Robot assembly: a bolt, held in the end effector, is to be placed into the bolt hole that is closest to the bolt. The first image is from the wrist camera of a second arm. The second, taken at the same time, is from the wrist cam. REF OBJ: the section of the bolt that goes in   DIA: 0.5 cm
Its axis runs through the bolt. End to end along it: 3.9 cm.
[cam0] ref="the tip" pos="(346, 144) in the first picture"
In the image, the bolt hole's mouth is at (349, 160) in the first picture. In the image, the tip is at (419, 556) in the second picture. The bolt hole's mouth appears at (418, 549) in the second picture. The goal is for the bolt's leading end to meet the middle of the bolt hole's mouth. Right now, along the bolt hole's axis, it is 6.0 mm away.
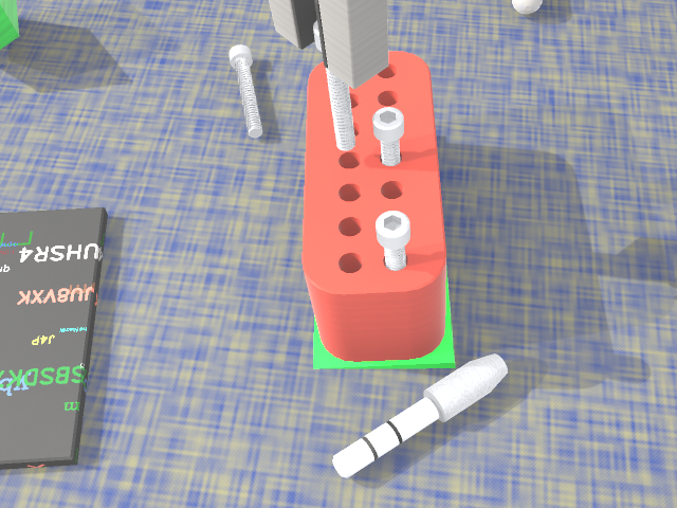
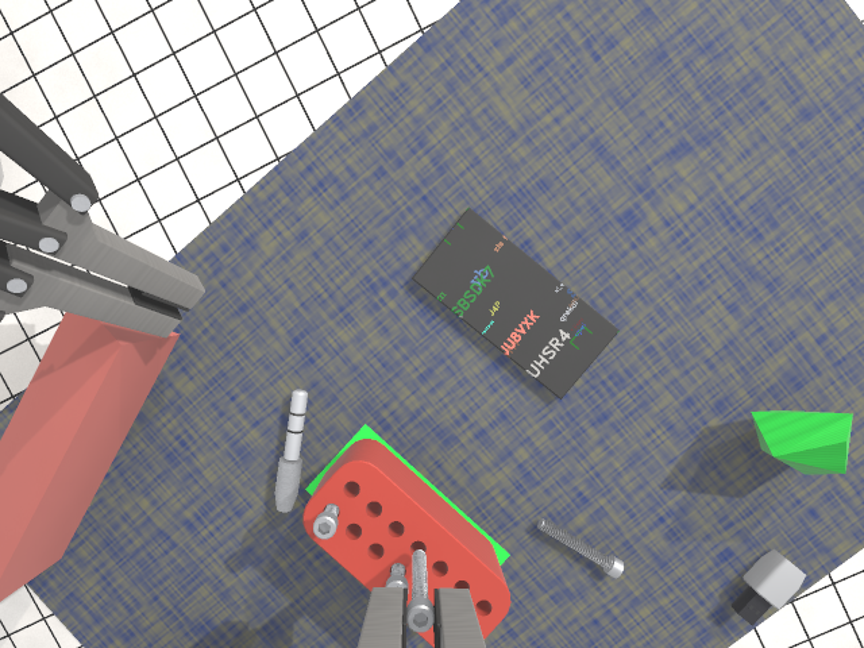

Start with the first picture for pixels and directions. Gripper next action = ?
It's lined up and straight, so push it straight in.
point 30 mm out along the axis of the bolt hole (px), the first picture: (338, 76)
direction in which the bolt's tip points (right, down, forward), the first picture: [0.10, 0.56, 0.82]
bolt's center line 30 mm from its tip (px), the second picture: (420, 602)
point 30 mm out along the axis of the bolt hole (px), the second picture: (418, 591)
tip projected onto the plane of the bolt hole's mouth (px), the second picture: (419, 548)
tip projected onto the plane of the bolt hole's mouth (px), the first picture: (348, 159)

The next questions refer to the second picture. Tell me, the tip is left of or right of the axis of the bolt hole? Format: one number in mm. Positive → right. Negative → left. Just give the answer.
0.4
